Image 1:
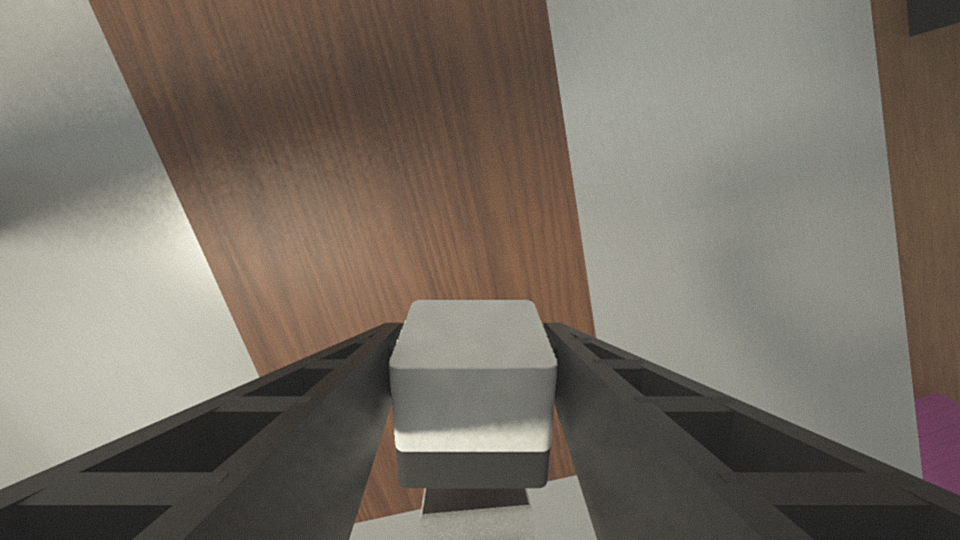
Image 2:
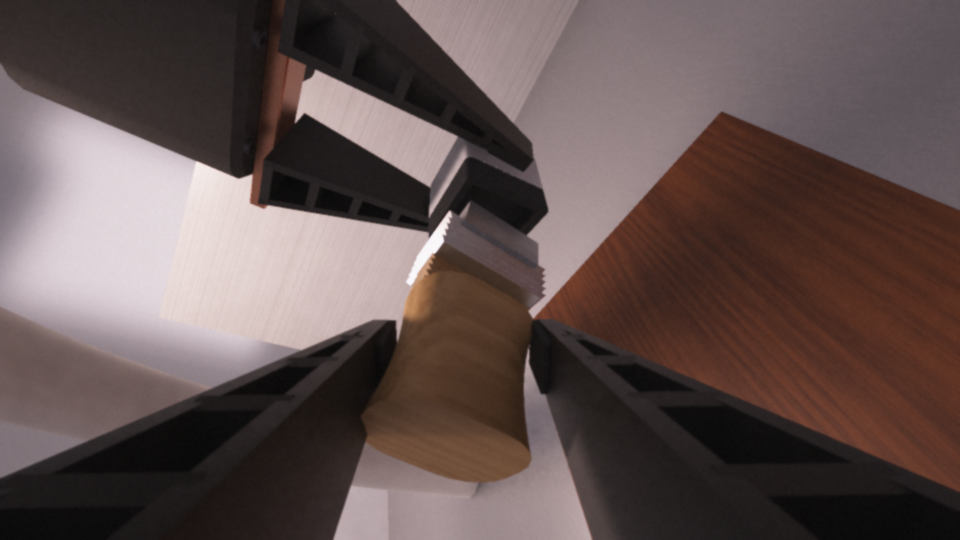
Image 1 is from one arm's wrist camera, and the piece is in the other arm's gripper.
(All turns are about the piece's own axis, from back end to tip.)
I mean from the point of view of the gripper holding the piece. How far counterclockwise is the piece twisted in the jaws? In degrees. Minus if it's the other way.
-31
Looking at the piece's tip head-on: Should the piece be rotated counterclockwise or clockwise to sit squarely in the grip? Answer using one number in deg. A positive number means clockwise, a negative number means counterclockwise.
31
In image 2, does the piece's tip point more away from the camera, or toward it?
Away
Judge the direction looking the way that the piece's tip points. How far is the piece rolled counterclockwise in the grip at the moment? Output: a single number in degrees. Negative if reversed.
-31
